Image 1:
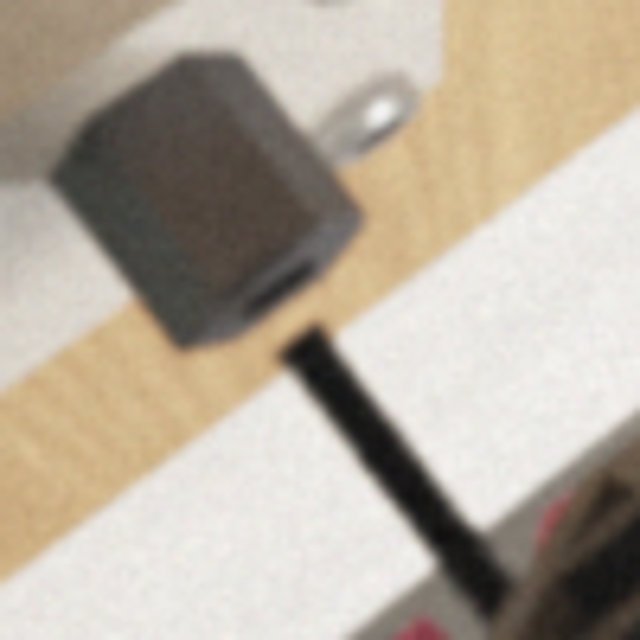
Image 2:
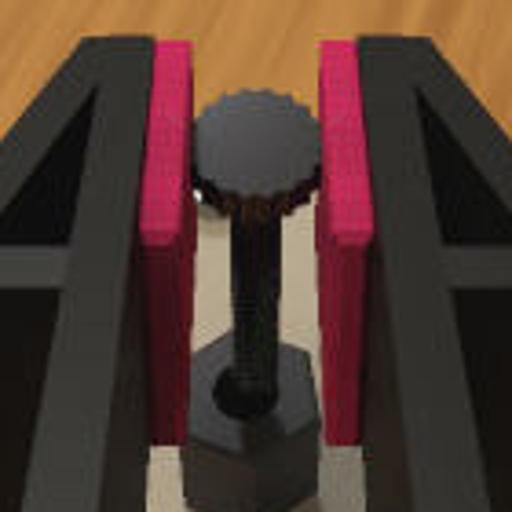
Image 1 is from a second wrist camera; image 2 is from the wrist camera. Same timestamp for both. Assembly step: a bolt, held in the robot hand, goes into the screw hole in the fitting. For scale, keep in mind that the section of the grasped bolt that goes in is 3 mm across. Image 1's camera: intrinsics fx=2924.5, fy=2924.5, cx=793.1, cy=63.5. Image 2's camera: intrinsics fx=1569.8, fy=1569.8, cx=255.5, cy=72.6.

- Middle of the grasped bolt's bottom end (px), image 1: x=296, y=337
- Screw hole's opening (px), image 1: x=278, y=290
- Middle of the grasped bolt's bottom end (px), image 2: x=255, y=376
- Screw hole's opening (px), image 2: x=246, y=391
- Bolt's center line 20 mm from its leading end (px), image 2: x=255, y=191
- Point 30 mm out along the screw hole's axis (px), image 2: x=243, y=95
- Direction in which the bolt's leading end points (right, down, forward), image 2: [0.00, 0.65, 0.76]
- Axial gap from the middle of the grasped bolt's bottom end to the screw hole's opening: 2.2 mm
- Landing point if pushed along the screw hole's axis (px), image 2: x=255, y=393
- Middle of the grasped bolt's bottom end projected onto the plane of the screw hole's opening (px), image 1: x=267, y=299
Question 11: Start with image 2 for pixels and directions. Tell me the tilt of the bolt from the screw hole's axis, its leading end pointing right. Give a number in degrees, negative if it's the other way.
0
